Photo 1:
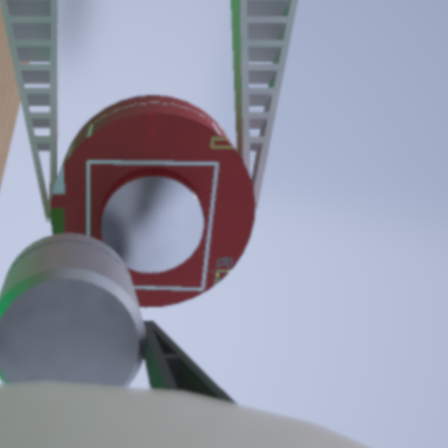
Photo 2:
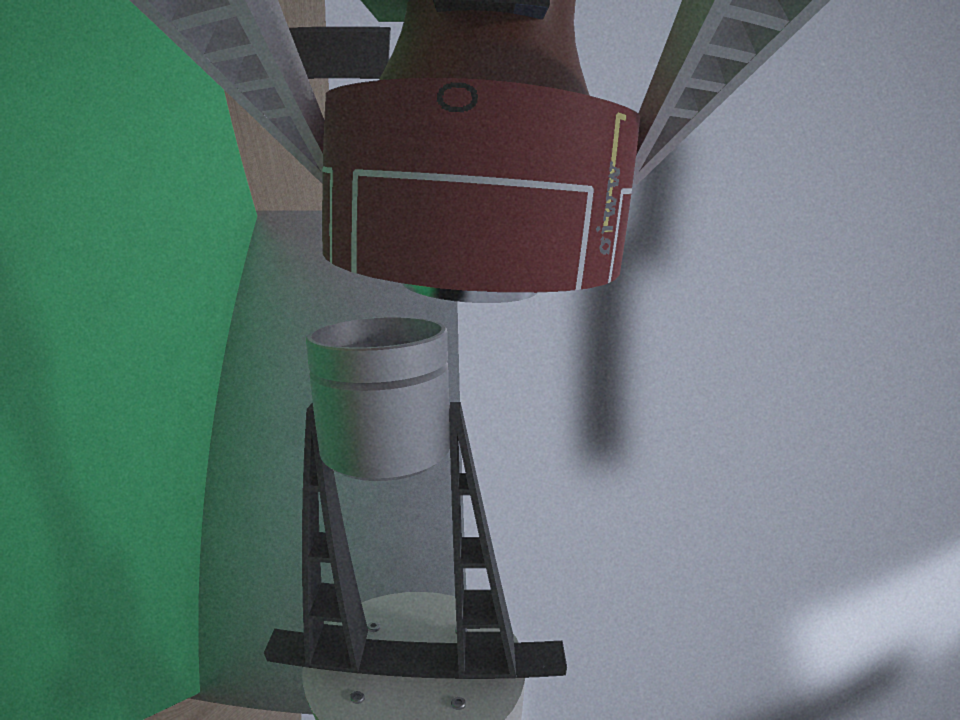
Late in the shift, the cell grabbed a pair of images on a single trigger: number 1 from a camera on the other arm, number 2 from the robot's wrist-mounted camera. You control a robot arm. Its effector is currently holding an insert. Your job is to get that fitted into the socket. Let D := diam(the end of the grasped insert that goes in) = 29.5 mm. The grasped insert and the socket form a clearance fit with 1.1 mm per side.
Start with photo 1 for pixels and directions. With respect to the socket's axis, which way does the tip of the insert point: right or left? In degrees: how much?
left, 6.2 degrees

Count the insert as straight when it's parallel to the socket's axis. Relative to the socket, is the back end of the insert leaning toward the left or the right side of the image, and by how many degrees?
Toward the right side, 6.2 degrees

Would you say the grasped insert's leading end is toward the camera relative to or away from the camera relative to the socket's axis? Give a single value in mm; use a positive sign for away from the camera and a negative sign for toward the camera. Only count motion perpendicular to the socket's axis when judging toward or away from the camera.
-10.2

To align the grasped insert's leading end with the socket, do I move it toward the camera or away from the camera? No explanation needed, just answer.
away

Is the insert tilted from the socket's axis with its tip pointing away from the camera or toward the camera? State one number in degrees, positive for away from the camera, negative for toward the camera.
6.6

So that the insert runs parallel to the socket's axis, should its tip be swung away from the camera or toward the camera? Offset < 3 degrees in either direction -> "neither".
toward
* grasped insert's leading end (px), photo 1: (151, 226)
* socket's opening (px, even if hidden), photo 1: (68, 296)
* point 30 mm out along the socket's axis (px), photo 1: (69, 263)
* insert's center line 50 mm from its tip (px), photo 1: (146, 175)
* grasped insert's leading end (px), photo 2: (469, 281)
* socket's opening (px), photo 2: (376, 330)
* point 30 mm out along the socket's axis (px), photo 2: (371, 204)
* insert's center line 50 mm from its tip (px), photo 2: (489, 30)
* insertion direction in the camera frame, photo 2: [0.01, 0.96, 0.28]
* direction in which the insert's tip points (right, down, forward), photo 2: [-0.07, 0.91, 0.41]
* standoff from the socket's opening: 13.3 mm
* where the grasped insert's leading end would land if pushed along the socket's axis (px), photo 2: (470, 346)
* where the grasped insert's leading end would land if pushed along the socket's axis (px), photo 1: (158, 238)

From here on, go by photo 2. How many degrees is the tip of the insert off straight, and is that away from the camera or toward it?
8.3°, away from the camera

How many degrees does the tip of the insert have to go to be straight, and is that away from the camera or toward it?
8.3°, toward the camera

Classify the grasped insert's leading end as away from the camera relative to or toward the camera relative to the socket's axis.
toward

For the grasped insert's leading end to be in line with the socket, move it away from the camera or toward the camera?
away
